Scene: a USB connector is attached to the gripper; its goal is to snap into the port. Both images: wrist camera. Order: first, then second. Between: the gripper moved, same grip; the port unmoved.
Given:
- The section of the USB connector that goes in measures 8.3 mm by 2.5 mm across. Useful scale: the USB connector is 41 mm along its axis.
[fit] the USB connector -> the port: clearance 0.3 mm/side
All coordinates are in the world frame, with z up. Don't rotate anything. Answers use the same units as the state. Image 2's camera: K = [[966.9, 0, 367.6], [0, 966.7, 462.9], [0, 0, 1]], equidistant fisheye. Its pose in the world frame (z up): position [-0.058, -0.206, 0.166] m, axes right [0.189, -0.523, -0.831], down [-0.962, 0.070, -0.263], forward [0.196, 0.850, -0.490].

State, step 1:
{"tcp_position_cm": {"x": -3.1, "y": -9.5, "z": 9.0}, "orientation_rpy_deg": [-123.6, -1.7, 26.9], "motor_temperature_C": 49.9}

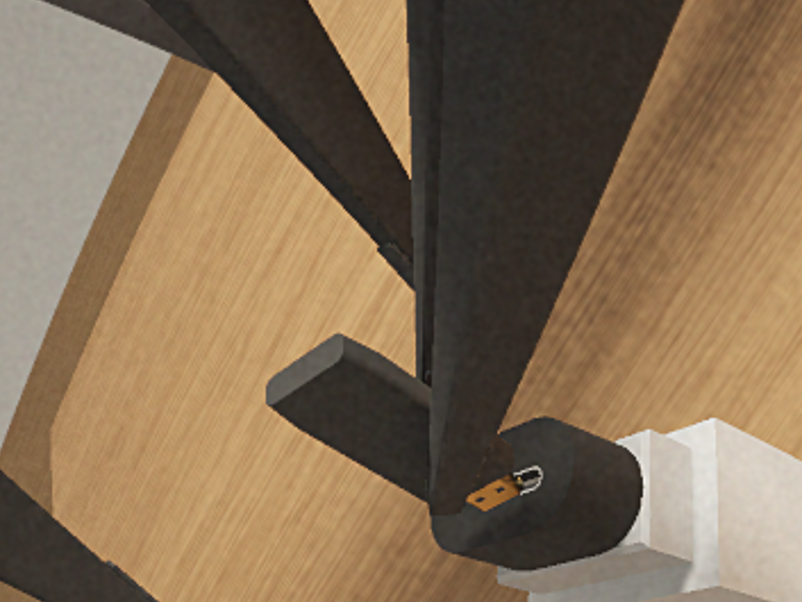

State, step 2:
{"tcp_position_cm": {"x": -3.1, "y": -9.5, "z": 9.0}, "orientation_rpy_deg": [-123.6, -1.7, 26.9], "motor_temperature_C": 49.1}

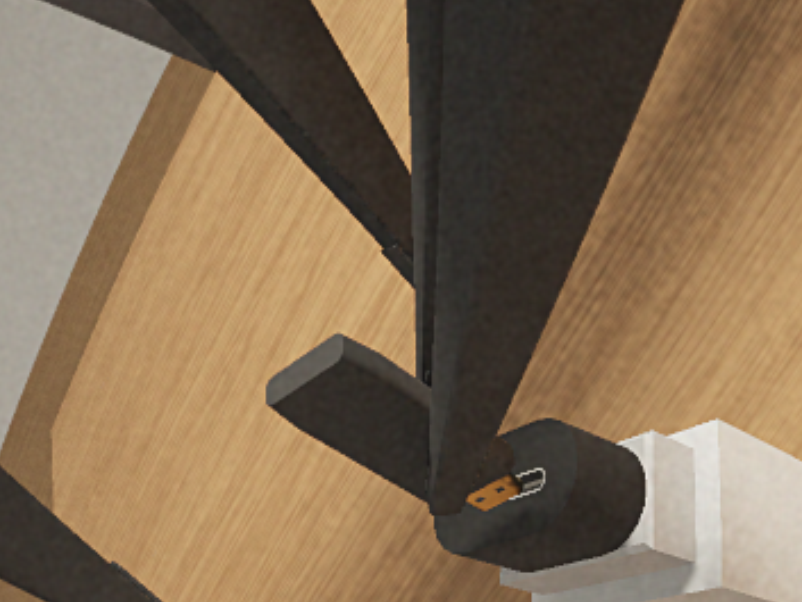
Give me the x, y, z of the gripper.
{"x": -3.1, "y": -9.5, "z": 9.0}
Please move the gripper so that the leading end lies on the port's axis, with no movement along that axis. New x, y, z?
{"x": -2.8, "y": -9.4, "z": 9.0}
